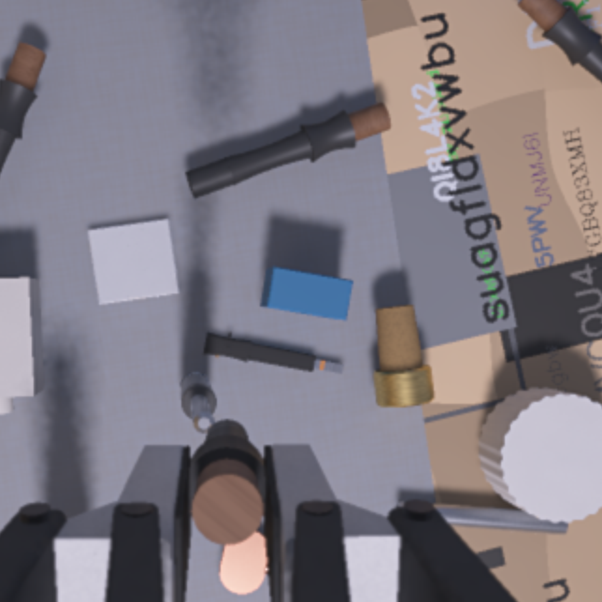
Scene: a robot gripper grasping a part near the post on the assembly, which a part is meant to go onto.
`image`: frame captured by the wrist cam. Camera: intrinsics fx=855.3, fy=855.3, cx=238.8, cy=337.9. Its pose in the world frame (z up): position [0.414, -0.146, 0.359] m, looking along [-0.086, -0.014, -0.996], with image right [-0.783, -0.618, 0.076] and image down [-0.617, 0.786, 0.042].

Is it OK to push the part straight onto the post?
Not yet. Tilt the part's back end 3.5 degrees right, pivoting on its leading end. Move the part 5.2 mm left and 1.1 mm up in the image. Then guide it straight on.
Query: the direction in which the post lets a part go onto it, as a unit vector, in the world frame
[0.00, 0.00, -1.00]
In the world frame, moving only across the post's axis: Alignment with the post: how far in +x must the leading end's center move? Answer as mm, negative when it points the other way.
+4.8
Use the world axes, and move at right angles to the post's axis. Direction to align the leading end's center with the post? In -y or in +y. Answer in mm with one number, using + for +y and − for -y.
+2.4
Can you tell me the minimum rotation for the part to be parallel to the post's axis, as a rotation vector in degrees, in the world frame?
[1, -4, 0]
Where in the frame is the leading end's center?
[227, 440]
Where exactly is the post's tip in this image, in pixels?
[204, 423]
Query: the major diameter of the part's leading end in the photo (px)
43 px
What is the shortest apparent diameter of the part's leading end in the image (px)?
43 px
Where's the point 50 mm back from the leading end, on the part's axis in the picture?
[227, 473]
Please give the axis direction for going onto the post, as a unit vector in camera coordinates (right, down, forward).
[-0.08, -0.04, 1.00]
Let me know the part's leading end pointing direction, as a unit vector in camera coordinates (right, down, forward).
[-0.01, -0.02, 1.00]
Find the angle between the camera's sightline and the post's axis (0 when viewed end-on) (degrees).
8.3 degrees
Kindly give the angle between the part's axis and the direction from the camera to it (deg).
7.7 degrees
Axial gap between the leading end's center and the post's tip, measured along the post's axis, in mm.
Can't tell exactly from nearly end-on: about 6 to 32 mm. A look from the side would help.
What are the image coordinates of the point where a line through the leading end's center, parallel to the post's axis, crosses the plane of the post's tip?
[221, 426]
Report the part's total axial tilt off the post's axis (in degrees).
3.8 degrees
